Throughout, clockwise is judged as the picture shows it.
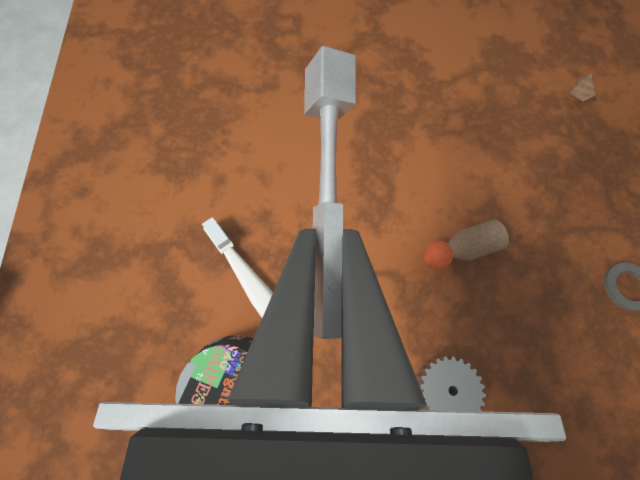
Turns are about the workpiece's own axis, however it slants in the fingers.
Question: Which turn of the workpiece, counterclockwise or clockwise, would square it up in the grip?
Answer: counterclockwise
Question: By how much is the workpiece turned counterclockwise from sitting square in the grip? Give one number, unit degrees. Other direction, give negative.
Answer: -25.0
